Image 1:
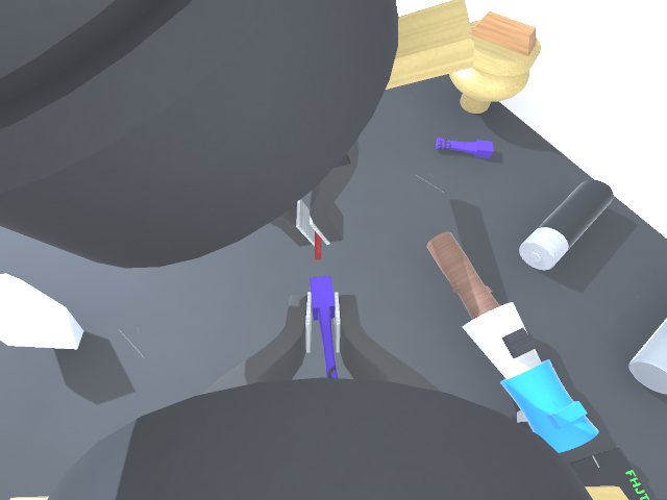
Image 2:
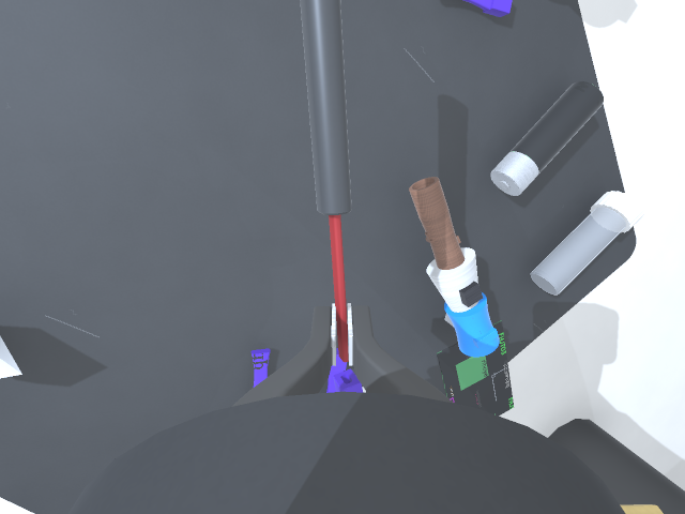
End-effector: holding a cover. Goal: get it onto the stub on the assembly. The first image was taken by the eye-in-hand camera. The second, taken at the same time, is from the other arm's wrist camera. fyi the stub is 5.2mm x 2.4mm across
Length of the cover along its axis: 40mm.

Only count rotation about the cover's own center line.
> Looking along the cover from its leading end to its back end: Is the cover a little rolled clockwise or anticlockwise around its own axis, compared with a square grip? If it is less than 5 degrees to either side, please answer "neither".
neither

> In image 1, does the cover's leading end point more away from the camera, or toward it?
Away
